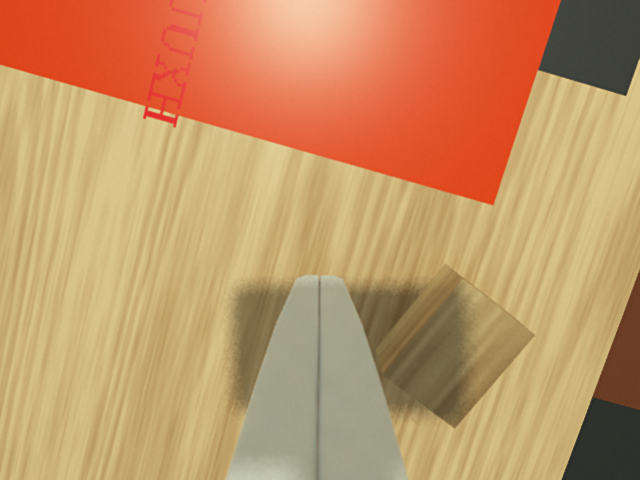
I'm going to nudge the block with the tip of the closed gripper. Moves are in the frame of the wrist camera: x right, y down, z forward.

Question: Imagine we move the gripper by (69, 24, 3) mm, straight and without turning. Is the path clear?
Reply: No

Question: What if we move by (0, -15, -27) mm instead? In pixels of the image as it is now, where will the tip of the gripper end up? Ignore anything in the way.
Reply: (319, 210)
